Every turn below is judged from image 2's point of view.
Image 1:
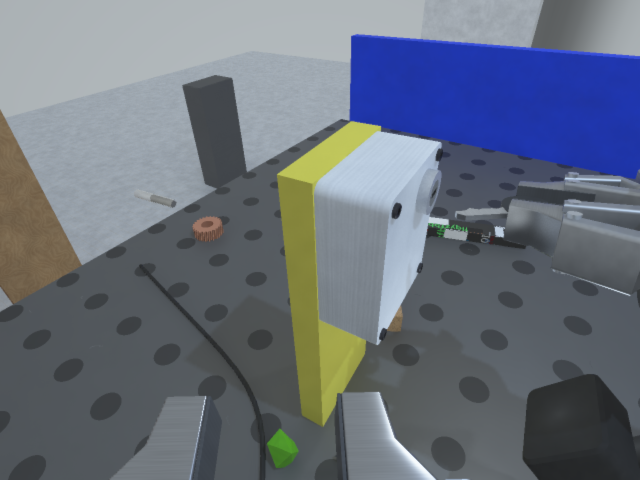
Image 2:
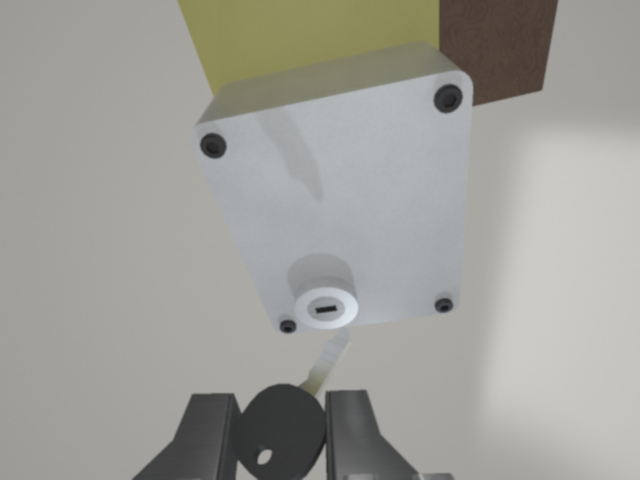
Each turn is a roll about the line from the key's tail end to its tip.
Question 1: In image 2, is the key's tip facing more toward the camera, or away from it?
away

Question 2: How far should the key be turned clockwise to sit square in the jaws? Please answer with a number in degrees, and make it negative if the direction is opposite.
11.5
